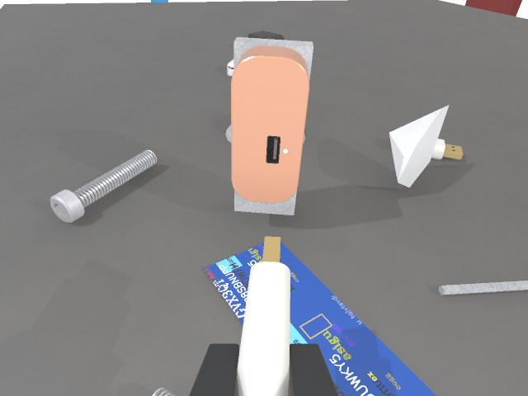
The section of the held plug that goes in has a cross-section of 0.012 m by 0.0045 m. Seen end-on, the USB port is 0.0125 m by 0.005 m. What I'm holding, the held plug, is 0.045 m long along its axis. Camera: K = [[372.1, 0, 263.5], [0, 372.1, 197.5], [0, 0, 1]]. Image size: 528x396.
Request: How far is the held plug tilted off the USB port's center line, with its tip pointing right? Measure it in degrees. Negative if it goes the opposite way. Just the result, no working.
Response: 0
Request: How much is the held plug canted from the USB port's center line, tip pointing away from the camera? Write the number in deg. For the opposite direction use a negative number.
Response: 0
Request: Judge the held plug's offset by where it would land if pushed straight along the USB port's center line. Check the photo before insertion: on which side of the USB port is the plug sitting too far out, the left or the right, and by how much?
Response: The right, 3 mm
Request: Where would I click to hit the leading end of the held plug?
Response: [272, 251]
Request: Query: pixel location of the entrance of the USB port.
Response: [273, 150]
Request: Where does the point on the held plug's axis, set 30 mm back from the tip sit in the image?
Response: [265, 345]
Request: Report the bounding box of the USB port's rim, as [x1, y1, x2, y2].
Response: [266, 136, 279, 163]
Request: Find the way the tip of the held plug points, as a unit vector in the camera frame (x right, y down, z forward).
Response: [0.07, -0.58, 0.81]
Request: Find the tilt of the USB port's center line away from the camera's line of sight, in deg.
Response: 28°
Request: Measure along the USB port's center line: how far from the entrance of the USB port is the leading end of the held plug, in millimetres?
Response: 63 mm
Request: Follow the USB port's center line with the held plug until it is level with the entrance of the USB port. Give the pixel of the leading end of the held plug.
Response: [279, 148]
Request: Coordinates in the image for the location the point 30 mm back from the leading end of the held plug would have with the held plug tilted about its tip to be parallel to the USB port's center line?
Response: [265, 345]
